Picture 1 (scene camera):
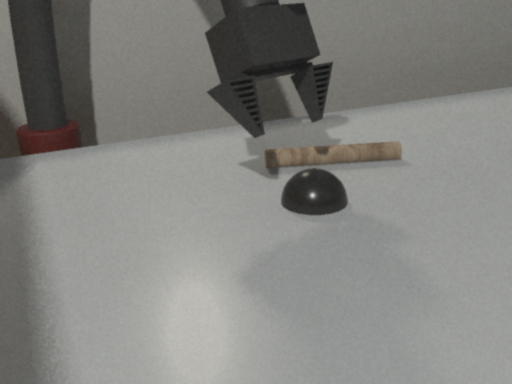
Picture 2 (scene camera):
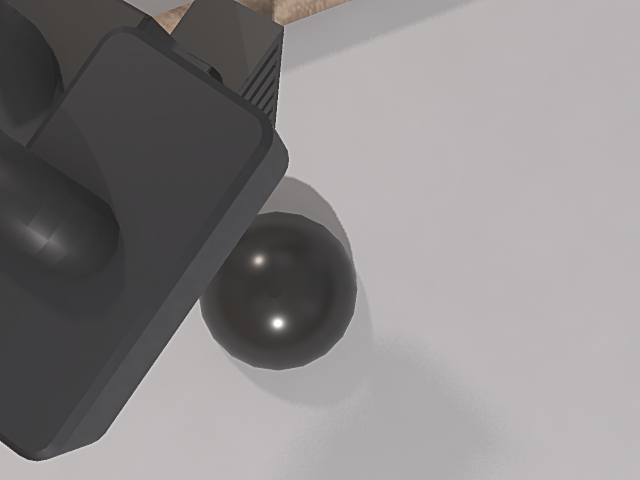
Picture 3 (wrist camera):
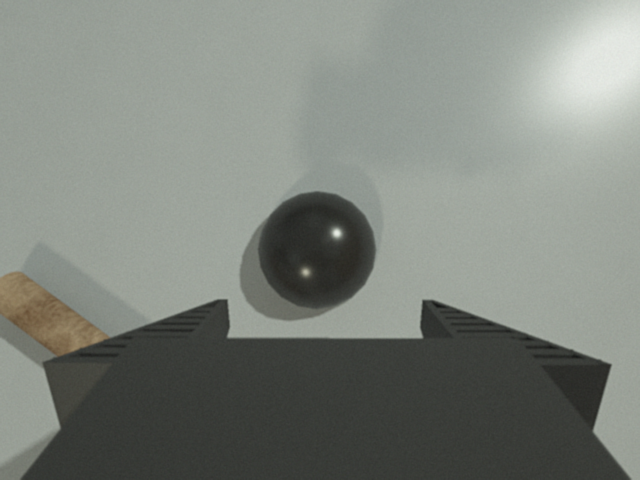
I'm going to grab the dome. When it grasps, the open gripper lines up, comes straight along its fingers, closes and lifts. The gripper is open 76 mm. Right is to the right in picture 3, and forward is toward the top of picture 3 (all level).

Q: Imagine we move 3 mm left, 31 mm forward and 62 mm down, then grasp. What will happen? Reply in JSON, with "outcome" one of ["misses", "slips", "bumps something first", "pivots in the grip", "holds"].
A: {"outcome": "holds"}

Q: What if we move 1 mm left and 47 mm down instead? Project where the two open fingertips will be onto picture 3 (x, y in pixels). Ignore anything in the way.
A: (247, 305) and (396, 305)

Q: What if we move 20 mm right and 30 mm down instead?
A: (286, 307) and (448, 308)
